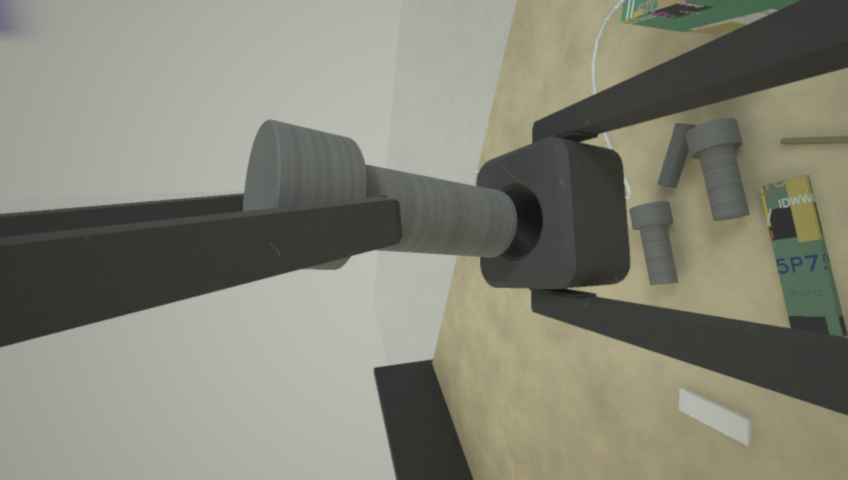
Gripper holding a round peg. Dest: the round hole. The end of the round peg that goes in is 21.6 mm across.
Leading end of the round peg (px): (491, 223)
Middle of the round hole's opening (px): (513, 222)
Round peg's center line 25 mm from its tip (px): (427, 215)
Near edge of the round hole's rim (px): (540, 223)
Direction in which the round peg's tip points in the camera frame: [0.82, 0.07, 0.57]

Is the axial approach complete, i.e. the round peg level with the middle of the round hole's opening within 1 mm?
No
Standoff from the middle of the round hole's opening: 0.008 m
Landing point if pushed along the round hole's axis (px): (508, 224)

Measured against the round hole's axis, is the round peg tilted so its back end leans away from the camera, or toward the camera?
Toward

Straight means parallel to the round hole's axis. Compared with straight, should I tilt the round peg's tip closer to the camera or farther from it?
Closer to the camera.

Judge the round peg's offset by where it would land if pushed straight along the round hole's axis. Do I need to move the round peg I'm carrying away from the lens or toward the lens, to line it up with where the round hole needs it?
I need to move it toward the lens.

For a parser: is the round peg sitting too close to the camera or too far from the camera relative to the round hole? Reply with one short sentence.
It is too far from the camera.

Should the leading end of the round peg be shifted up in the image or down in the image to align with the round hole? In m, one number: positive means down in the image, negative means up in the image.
-0.001

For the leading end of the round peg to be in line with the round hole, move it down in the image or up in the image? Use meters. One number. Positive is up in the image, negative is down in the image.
0.001

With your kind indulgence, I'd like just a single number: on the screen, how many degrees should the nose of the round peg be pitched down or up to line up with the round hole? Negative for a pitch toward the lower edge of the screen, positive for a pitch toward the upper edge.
+3.6°

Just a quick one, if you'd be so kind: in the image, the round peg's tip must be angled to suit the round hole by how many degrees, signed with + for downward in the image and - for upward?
-3.6°
